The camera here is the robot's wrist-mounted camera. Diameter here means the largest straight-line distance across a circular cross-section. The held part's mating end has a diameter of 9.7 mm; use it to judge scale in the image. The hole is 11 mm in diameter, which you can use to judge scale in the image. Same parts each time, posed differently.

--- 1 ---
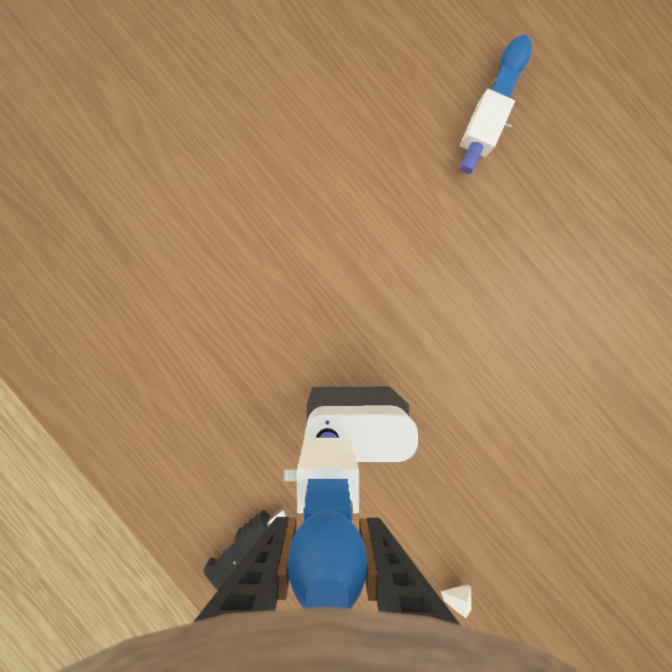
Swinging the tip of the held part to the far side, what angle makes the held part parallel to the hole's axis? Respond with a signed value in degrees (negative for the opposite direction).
0

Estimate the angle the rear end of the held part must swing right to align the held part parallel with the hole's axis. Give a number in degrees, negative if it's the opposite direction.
0

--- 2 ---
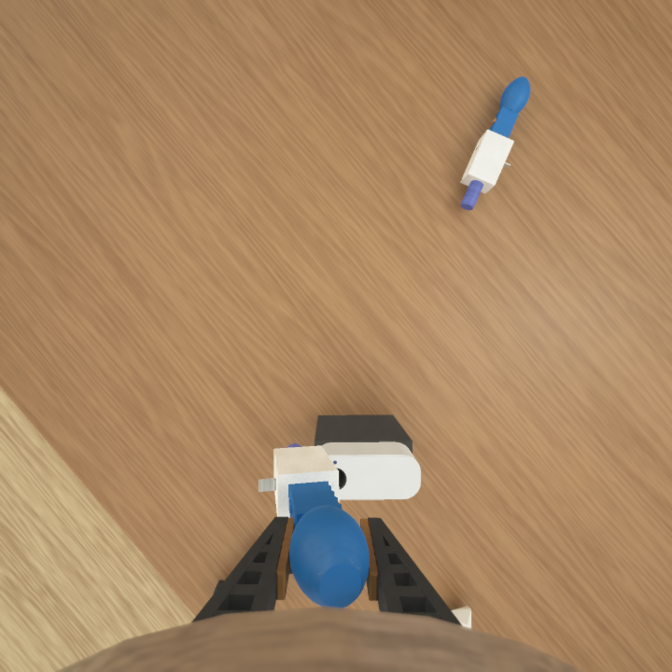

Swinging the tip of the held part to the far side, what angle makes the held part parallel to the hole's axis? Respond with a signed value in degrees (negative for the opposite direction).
-6

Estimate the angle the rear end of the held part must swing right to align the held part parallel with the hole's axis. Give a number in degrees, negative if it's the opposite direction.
-11
